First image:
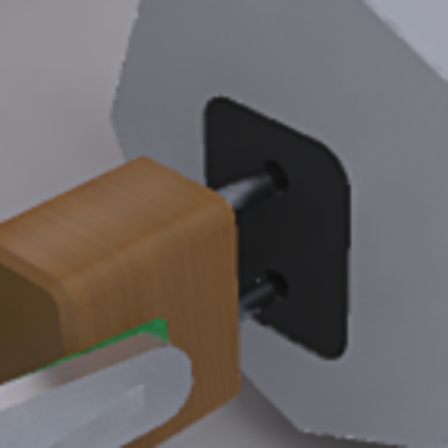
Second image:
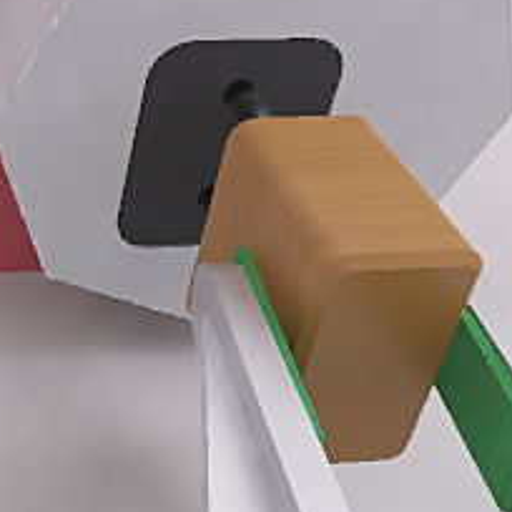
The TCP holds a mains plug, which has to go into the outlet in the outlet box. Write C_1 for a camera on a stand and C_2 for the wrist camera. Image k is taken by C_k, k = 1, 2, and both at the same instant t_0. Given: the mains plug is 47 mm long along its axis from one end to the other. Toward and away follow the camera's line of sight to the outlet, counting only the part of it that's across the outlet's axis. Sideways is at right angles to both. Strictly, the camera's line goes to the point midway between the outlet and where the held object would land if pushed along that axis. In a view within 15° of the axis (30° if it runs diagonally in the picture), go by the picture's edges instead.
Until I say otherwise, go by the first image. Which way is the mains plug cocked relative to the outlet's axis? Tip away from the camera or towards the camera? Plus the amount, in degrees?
0°

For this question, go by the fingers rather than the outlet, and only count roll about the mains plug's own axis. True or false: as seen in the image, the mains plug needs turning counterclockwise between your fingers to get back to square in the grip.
True

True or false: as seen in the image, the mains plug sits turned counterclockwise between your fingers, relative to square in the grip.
False
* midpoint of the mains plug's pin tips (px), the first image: [266, 237]
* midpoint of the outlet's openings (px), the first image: [275, 232]
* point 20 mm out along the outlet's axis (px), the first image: [179, 285]
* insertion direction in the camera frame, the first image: [0.65, -0.50, 0.58]
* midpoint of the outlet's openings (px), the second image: [226, 148]
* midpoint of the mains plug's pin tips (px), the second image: [231, 155]
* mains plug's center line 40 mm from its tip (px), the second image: [348, 334]
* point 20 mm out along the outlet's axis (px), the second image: [278, 228]
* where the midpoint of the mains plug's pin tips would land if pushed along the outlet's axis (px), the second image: [227, 148]
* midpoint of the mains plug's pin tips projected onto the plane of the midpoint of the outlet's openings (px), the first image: [275, 232]
